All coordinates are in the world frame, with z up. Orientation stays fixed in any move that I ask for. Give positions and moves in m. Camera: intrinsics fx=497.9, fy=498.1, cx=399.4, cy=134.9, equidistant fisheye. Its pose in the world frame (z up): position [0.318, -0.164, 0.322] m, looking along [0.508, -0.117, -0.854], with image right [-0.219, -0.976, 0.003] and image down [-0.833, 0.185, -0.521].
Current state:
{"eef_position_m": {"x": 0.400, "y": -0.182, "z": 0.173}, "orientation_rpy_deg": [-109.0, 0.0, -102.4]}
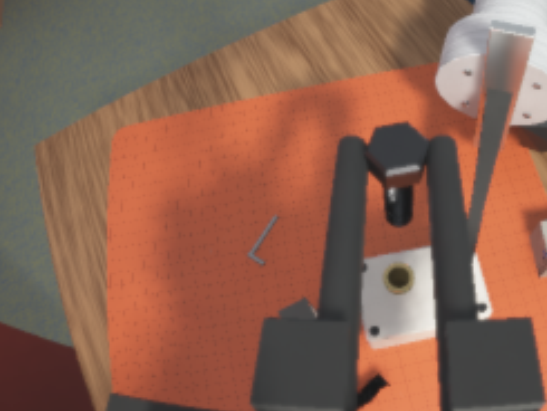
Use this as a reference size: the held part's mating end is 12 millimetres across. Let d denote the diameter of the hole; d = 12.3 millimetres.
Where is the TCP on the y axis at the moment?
-0.182 m
